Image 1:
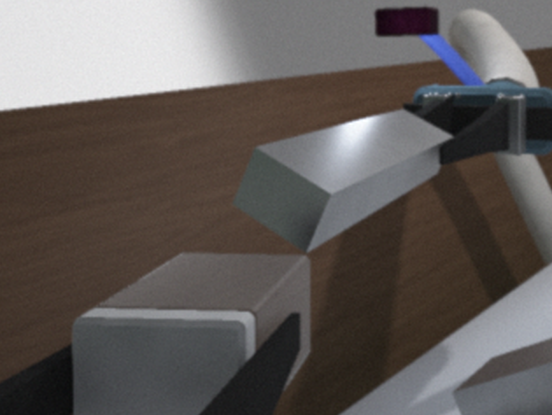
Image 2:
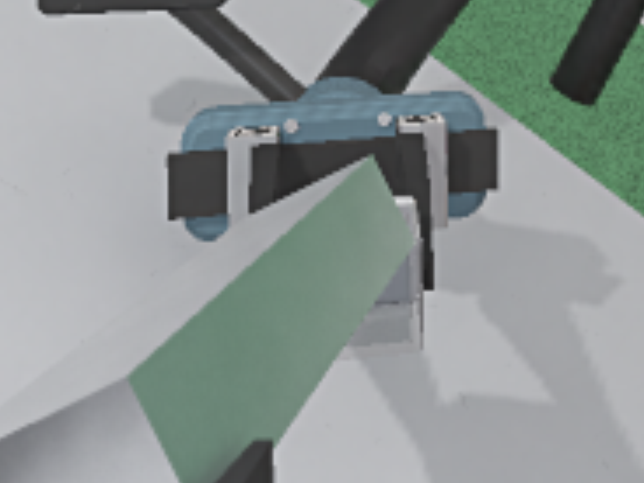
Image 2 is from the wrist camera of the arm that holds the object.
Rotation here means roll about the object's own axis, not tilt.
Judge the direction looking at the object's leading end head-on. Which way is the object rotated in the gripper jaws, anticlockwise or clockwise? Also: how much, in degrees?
clockwise, 25°
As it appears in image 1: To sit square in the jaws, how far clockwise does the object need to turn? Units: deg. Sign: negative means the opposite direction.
-25
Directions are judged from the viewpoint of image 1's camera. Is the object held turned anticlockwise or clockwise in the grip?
clockwise
